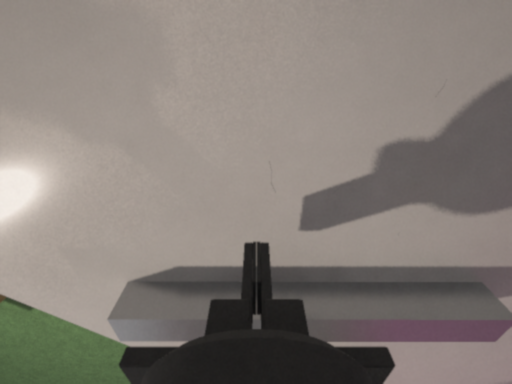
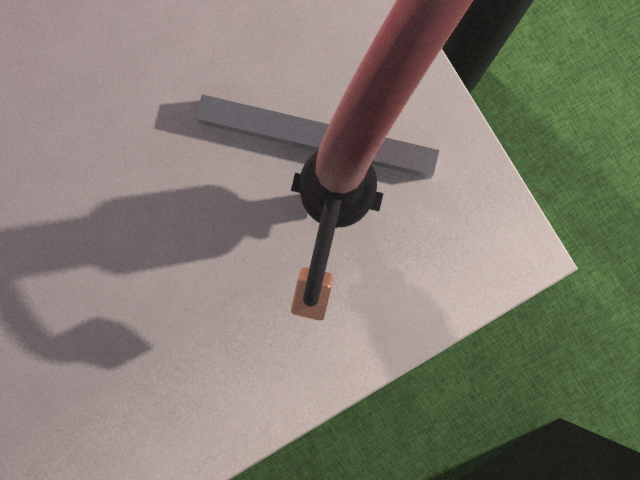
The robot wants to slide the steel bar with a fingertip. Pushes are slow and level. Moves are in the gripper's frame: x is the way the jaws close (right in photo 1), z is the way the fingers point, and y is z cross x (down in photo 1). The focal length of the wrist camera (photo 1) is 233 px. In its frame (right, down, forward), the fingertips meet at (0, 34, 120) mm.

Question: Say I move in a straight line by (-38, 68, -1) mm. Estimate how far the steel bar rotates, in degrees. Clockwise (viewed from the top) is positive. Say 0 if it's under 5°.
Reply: -14

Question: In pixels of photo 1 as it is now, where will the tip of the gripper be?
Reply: (199, 329)

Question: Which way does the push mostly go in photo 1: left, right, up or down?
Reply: down

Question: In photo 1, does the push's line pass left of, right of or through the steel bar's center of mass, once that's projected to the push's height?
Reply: Left of it

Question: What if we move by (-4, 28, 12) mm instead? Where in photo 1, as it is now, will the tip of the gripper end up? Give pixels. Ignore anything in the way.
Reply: (249, 274)

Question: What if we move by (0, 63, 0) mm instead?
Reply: (256, 324)
